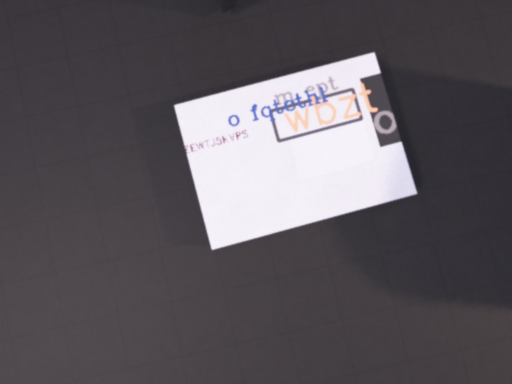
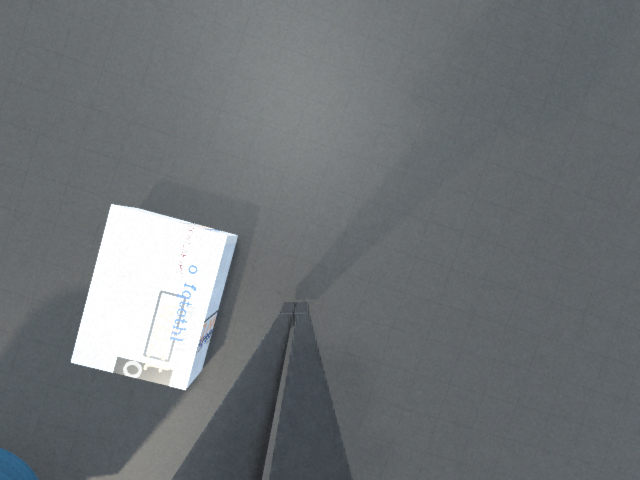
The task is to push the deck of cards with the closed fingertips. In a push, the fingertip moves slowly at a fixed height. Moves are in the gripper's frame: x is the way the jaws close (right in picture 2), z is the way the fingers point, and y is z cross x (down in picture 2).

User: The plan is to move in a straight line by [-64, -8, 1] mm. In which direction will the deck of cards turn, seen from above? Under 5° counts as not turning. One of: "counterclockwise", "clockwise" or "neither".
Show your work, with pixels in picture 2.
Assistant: The push goes from [295, 308] to [181, 297].
In picture 2, it goes mostly left.
The center of mass is at [160, 294].
The push's line passes through the center of mass.
Pushing left, through the center of mass, slides it with almost no turn.
Answer: neither

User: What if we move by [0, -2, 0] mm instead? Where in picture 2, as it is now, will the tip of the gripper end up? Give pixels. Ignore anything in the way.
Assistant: [295, 304]
